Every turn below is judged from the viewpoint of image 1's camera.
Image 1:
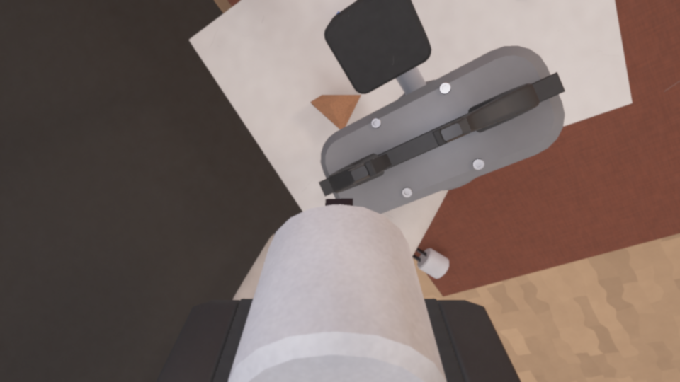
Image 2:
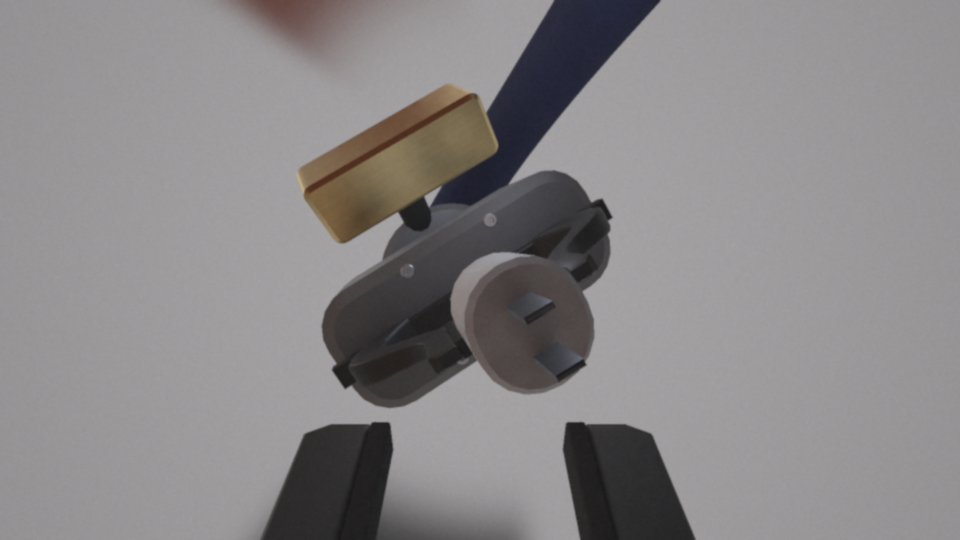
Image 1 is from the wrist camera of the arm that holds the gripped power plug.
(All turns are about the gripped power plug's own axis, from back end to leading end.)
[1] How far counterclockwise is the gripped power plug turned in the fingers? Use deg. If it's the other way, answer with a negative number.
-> 2

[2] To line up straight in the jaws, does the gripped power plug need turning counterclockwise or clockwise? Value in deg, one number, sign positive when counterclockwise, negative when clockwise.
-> -2
